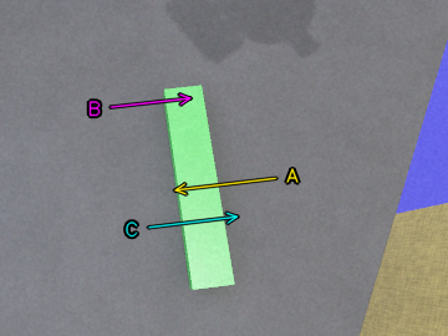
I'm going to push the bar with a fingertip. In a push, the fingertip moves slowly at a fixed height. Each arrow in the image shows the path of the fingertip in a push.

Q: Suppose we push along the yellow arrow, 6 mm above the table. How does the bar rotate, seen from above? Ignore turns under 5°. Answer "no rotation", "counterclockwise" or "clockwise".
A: clockwise
